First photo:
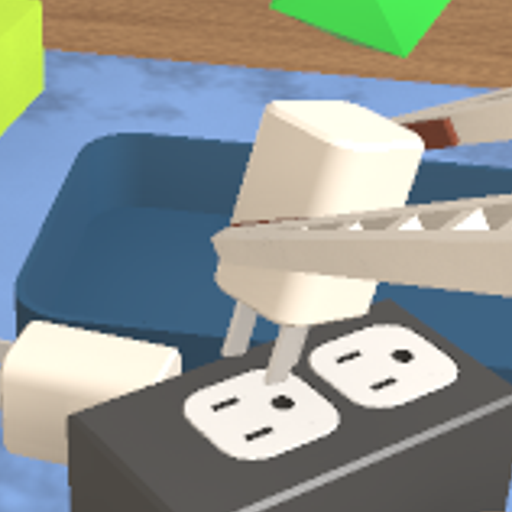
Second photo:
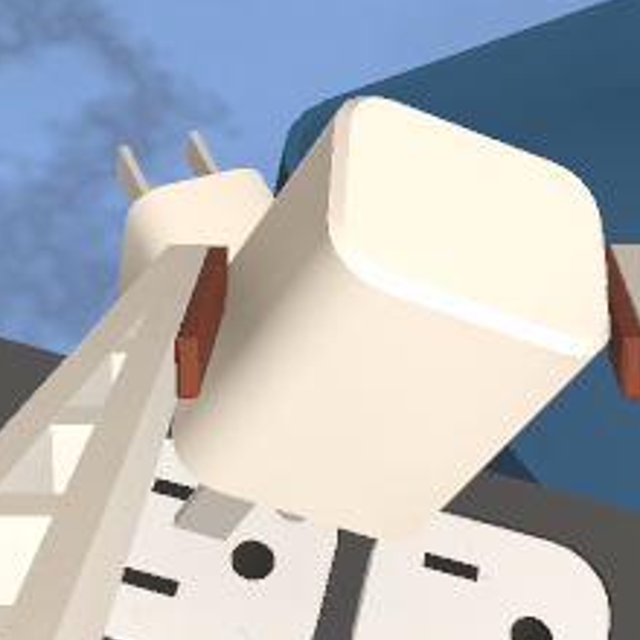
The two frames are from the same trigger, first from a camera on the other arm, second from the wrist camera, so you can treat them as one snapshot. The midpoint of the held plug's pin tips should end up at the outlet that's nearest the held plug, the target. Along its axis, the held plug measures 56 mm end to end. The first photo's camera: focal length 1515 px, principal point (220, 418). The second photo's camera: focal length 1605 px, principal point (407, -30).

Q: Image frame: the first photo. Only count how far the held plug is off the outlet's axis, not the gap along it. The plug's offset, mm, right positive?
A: 1 mm

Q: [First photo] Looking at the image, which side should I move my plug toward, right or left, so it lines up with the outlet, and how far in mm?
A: Left, 1 mm

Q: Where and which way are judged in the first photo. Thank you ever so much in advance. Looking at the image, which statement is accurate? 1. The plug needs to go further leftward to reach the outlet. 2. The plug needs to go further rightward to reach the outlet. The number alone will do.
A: 1

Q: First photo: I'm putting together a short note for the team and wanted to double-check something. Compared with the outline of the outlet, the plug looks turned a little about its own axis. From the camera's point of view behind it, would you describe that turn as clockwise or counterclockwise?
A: Counterclockwise

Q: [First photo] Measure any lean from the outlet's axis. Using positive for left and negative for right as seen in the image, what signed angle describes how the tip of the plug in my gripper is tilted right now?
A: 13°

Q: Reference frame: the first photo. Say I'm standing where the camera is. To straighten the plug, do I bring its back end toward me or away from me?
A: Toward

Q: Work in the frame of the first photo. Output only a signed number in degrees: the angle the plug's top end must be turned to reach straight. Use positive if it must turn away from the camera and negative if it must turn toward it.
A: -11

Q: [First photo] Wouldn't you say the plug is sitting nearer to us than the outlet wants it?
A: No

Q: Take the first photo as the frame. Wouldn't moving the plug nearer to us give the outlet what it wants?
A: Yes

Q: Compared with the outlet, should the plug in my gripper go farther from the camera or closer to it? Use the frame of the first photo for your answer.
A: It should go closer to the camera.
